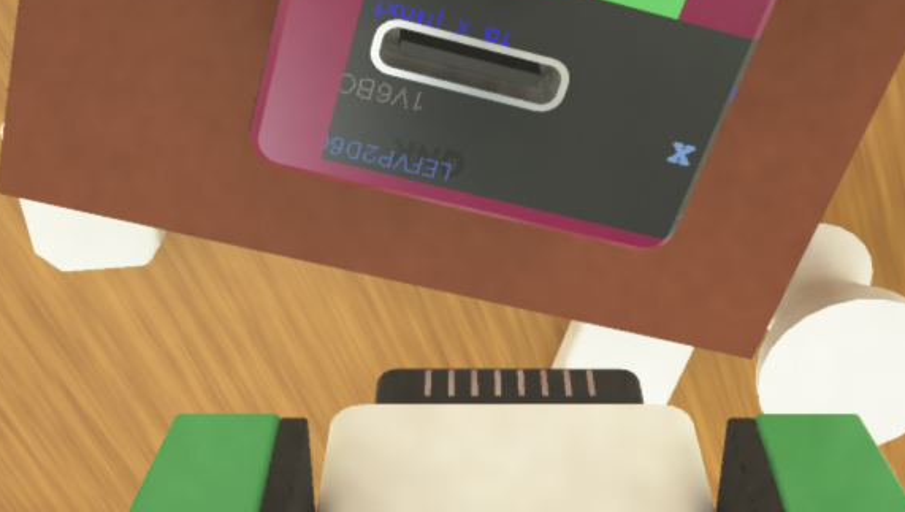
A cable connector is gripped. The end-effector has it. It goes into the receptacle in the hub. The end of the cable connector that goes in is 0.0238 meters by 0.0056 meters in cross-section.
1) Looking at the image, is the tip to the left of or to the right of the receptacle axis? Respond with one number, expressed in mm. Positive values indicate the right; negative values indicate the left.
1.1
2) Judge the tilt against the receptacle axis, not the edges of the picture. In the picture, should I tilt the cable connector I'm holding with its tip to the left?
Yes
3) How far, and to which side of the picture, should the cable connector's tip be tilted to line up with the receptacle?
2° to the left
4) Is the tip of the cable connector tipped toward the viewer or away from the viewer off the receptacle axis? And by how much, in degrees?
1 degree away
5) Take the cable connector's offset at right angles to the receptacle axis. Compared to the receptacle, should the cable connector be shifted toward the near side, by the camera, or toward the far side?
Toward the near side, 8.0 mm.
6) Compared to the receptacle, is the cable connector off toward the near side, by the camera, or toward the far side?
Toward the far side, 8.0 mm.
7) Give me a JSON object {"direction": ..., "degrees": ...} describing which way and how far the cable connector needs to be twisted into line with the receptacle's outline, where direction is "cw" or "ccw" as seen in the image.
{"direction": "cw", "degrees": 16}
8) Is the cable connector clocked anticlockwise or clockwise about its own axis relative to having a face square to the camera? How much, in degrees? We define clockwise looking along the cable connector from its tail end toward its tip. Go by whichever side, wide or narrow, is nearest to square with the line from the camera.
3 degrees clockwise
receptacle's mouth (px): (470, 66)
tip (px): (508, 391)
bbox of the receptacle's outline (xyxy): [379, 28, 560, 103]
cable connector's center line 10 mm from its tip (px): (511, 470)
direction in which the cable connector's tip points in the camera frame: [0.00, -0.45, 0.89]
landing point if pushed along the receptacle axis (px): (483, 120)
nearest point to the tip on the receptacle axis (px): (489, 320)
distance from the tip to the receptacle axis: 8.1 mm
